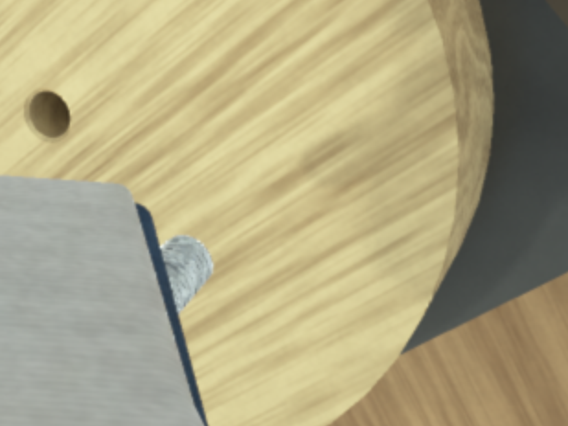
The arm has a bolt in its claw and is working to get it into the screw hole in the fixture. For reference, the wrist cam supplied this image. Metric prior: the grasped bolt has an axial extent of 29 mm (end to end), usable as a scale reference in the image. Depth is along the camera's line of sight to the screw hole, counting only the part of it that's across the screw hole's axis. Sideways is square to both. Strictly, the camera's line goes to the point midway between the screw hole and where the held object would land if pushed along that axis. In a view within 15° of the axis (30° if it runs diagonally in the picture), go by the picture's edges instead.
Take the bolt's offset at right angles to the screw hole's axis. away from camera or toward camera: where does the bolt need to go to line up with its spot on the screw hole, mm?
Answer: away from camera, 15.6 mm

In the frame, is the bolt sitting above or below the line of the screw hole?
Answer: Below

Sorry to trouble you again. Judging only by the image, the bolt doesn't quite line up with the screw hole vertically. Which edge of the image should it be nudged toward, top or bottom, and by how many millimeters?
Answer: Top, 19.6 mm
